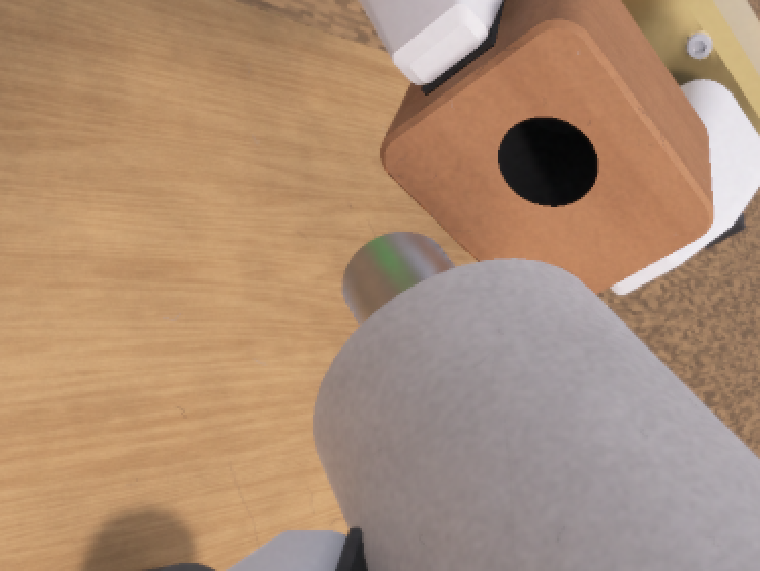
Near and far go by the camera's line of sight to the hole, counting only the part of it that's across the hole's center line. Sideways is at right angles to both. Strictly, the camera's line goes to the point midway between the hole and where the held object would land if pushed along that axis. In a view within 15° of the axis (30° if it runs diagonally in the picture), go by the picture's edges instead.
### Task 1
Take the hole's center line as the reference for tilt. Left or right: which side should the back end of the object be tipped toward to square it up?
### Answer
Left
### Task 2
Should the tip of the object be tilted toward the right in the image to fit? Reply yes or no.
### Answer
yes
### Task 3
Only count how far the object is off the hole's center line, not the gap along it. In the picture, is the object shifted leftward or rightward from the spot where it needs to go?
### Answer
It's shifted leftward.
